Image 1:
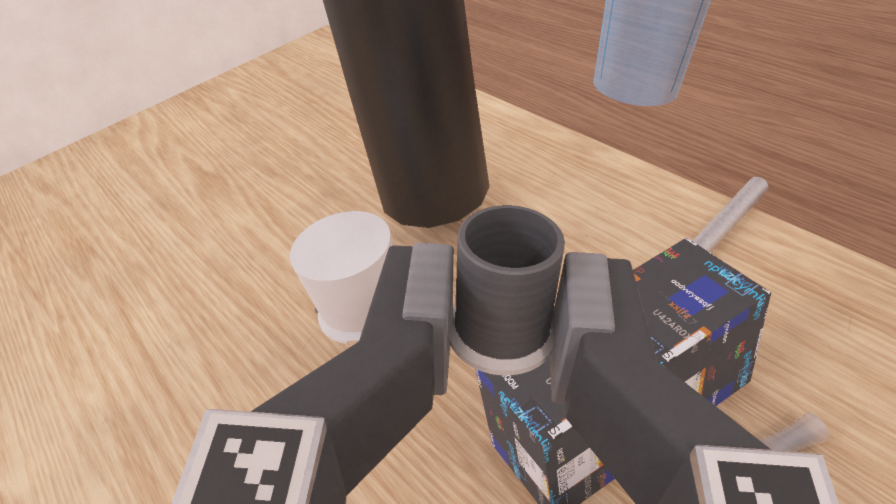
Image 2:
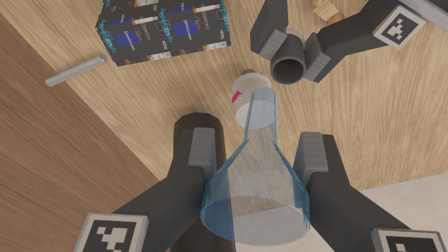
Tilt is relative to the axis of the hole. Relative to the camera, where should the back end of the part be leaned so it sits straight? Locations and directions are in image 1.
Toward the camera
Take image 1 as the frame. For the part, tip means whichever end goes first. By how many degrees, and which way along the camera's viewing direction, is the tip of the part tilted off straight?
2° toward the camera
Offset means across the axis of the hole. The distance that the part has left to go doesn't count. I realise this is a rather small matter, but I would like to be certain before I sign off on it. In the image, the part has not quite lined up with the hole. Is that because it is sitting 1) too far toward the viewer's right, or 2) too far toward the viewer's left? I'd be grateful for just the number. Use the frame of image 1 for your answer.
1
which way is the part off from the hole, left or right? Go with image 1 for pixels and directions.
right
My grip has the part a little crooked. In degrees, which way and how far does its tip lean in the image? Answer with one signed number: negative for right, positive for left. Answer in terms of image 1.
2°
